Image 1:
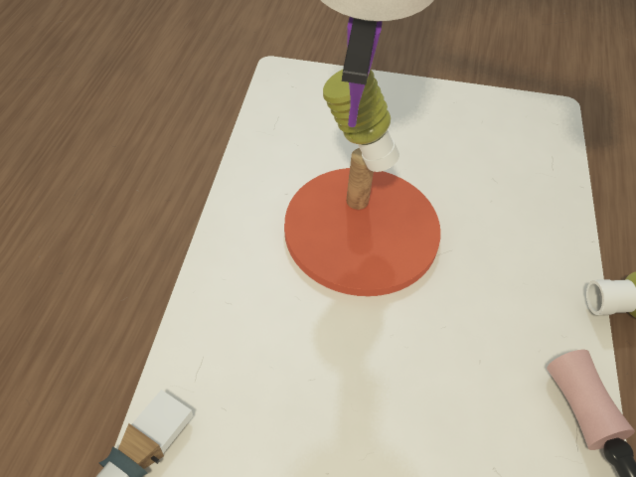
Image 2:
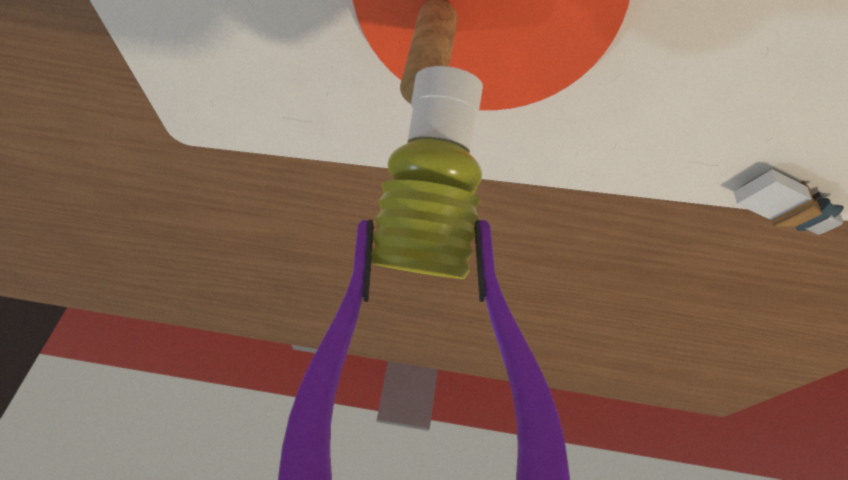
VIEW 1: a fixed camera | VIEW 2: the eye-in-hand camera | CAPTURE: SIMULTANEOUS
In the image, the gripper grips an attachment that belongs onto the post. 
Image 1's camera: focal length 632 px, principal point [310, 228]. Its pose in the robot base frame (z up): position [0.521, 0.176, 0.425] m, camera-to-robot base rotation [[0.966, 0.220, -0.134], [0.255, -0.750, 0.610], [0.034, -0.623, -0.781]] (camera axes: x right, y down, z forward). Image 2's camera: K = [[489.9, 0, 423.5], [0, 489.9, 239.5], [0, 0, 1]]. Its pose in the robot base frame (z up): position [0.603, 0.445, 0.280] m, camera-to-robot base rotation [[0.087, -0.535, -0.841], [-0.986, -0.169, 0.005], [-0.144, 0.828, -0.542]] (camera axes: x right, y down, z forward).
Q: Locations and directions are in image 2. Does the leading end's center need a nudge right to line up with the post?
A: no
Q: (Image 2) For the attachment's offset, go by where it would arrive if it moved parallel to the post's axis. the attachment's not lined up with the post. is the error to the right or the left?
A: to the right
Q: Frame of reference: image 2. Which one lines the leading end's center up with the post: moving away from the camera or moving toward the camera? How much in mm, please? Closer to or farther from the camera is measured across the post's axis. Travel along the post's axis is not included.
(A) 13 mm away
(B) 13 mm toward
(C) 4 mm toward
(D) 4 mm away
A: A
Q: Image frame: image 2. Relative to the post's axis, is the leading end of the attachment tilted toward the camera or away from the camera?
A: toward
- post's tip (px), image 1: [363, 153]
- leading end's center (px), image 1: [383, 159]
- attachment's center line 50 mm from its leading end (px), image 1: [352, 93]
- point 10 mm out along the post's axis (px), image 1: [365, 142]
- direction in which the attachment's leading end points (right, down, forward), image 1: [0.41, 0.65, 0.64]
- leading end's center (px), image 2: [449, 81]
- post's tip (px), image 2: [421, 94]
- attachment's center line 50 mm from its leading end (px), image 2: [422, 243]
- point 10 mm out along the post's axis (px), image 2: [416, 115]
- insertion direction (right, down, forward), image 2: [0.14, -0.83, 0.54]
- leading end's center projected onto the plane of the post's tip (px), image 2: [451, 67]
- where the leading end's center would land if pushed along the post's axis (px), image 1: [381, 168]
